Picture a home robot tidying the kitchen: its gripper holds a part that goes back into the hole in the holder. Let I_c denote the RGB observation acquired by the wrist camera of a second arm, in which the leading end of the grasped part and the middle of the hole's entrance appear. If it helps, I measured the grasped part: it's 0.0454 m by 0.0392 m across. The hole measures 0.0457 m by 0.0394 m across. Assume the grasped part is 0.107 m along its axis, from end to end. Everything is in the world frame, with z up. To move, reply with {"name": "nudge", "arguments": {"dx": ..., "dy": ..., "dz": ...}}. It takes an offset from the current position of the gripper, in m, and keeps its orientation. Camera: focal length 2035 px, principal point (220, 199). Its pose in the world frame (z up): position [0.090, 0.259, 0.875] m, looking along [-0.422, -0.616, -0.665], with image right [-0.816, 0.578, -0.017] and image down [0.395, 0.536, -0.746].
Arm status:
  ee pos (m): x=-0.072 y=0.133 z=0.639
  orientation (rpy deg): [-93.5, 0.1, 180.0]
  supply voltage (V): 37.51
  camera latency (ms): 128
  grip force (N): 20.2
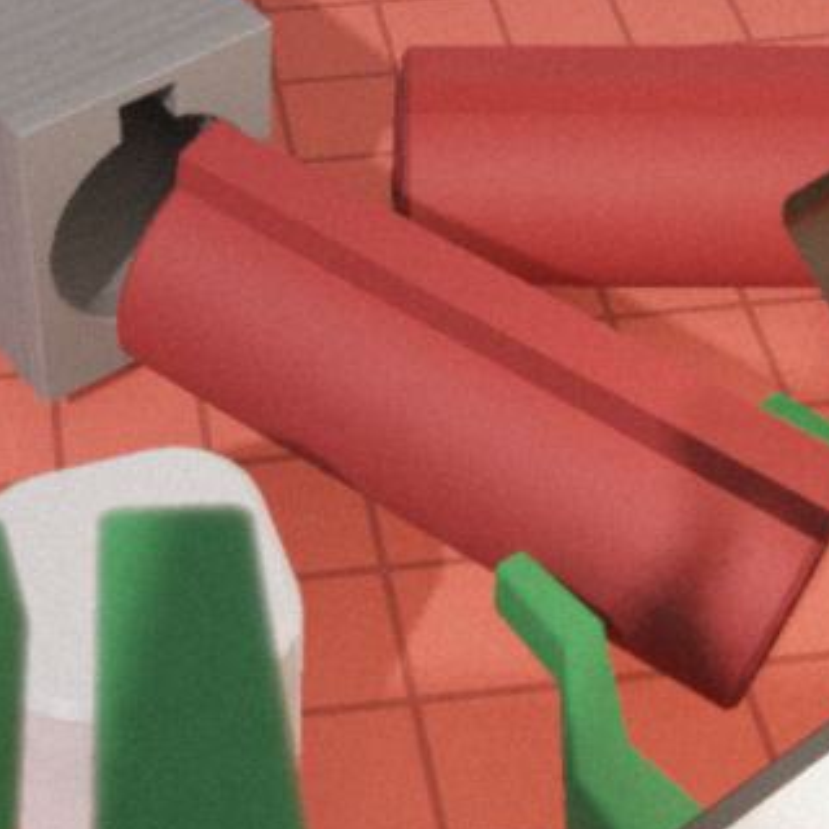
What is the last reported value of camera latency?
128 ms

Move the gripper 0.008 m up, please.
{"name": "nudge", "arguments": {"dx": 0.000, "dy": 0.000, "dz": 0.008}}
